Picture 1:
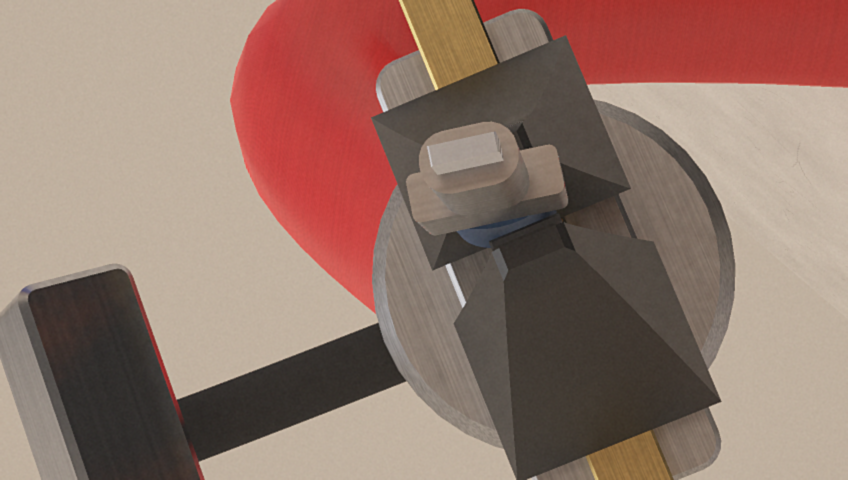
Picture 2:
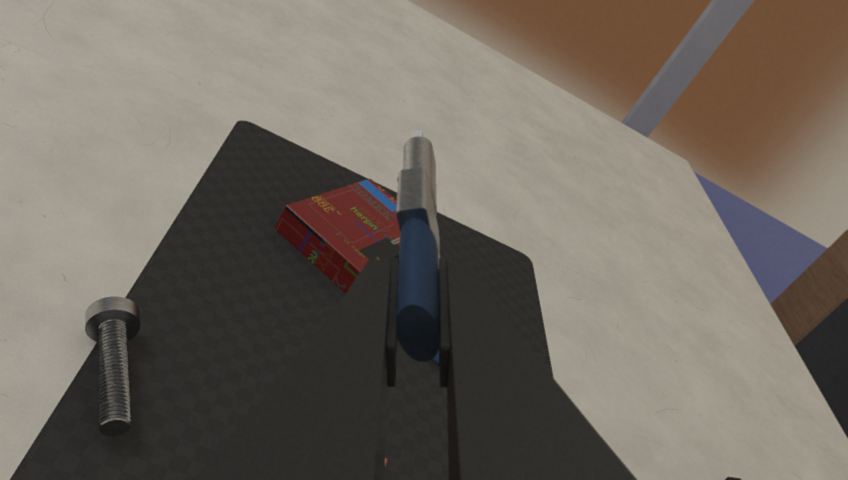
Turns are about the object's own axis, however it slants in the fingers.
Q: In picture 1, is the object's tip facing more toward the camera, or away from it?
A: Toward
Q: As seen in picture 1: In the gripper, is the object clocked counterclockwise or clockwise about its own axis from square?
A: Clockwise
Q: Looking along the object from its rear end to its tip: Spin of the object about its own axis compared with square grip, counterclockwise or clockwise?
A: Counterclockwise
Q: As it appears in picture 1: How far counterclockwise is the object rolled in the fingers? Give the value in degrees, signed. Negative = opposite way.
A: -11
